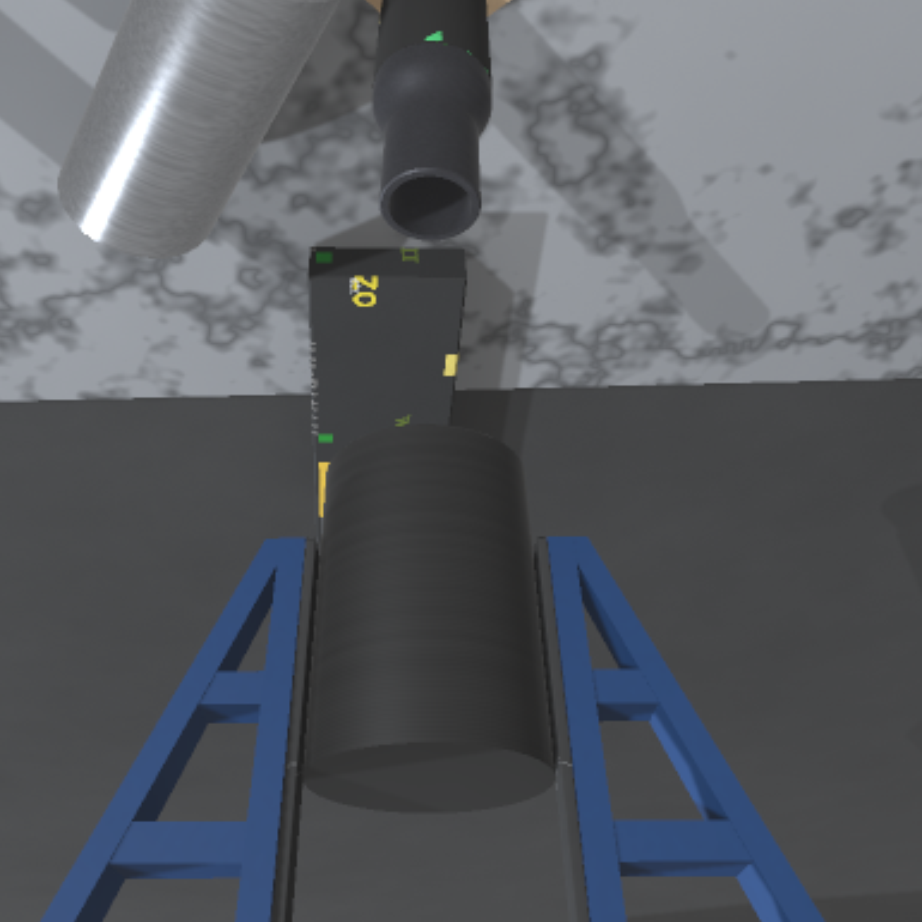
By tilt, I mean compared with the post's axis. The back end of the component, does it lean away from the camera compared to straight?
Yes
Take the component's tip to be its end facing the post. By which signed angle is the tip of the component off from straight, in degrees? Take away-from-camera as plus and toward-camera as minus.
-2°
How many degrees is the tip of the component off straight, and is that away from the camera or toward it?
2°, toward the camera
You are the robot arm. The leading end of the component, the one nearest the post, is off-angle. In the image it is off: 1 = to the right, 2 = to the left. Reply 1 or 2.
2
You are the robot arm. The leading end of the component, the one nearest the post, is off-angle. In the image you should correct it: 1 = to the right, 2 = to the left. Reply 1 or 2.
1
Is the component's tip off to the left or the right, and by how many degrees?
The left, 2°
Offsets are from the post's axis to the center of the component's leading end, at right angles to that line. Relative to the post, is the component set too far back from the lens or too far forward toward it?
Too far forward toward the lens, 5 mm.
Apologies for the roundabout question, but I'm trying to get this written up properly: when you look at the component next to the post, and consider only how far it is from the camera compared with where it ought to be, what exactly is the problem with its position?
It's too close to the camera
